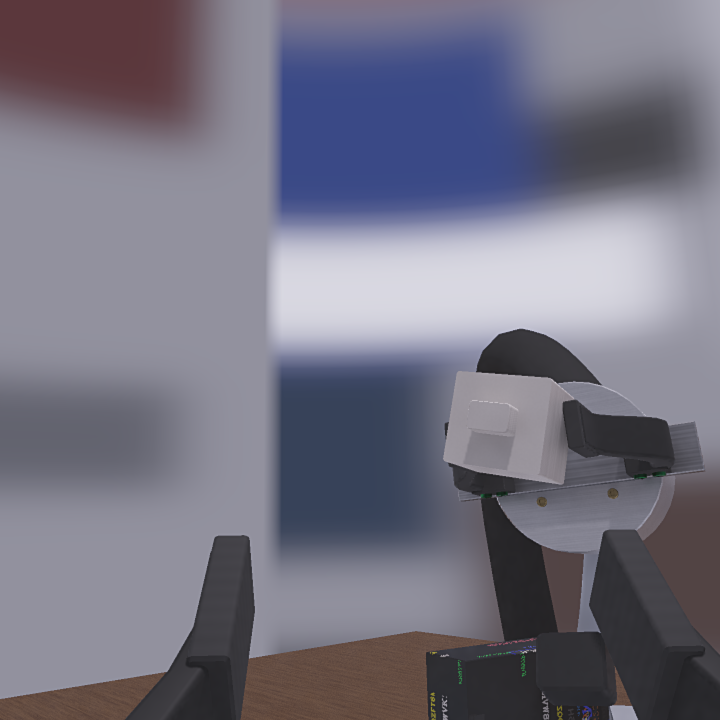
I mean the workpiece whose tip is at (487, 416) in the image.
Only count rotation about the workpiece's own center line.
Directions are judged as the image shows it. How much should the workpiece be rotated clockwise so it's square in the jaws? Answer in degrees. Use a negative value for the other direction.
-16
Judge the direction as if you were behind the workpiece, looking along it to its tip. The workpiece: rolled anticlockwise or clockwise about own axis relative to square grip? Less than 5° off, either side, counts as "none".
anticlockwise
